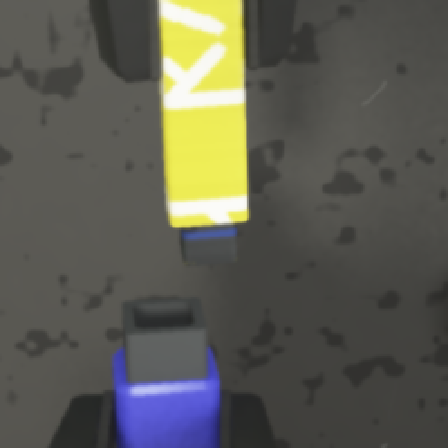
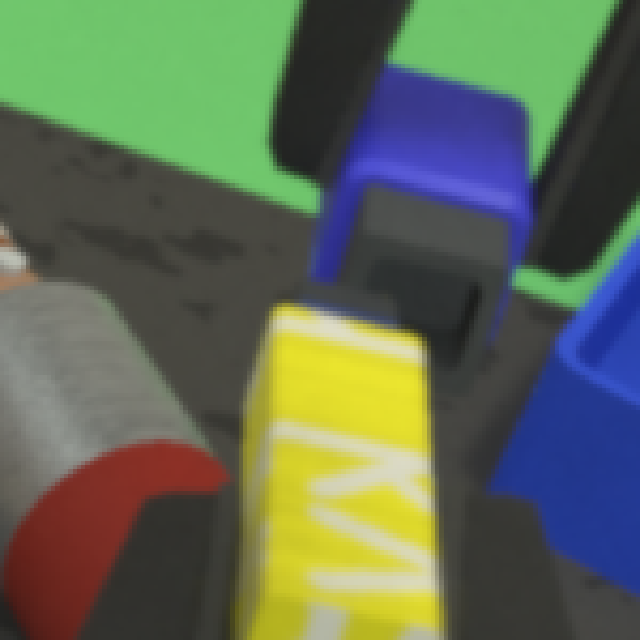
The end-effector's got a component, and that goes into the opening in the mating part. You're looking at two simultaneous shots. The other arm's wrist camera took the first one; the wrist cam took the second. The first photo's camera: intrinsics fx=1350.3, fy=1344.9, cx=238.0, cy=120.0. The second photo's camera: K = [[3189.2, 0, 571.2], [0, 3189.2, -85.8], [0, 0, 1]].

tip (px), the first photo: (208, 253)
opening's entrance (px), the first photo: (163, 315)
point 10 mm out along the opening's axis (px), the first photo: (161, 243)
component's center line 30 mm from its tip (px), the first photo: (199, 29)
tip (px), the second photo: (334, 332)
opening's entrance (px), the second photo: (415, 316)
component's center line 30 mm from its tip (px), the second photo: (336, 568)
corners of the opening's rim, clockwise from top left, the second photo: (375, 253), (487, 282), (454, 378), (344, 350)
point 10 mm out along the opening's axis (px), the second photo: (410, 394)
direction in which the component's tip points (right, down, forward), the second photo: [-0.07, -0.31, 0.95]
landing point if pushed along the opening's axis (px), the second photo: (342, 261)
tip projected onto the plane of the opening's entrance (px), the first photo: (209, 320)
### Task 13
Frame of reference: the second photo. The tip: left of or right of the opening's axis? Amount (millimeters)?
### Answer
left, 5 mm
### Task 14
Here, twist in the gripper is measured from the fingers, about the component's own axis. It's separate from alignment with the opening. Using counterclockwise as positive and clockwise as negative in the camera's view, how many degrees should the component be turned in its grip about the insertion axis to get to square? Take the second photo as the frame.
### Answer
+16°
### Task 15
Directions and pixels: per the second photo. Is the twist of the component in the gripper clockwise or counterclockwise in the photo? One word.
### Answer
clockwise
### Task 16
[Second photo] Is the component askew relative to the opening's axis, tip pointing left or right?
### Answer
left
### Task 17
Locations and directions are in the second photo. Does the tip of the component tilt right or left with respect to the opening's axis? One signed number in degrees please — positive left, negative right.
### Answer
+3
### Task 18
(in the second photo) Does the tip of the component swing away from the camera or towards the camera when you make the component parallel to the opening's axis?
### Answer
towards
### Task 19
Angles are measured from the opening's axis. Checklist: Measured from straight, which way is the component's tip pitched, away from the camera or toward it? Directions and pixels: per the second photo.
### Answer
The tip is pitched 5° away from the camera.
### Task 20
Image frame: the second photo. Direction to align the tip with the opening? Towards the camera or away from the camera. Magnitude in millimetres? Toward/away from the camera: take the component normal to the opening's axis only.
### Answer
away, 4 mm
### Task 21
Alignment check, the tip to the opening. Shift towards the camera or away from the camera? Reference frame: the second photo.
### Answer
away
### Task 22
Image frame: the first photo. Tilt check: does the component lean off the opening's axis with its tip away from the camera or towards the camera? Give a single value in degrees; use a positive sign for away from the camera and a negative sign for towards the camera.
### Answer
+6
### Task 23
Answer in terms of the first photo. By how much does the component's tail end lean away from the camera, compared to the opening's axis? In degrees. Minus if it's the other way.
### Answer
-6
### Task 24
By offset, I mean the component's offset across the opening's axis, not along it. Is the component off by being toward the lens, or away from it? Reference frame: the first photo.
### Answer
Toward the lens, 2 mm.
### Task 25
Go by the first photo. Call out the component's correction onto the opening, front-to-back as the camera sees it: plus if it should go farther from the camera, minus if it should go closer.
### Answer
+2 mm
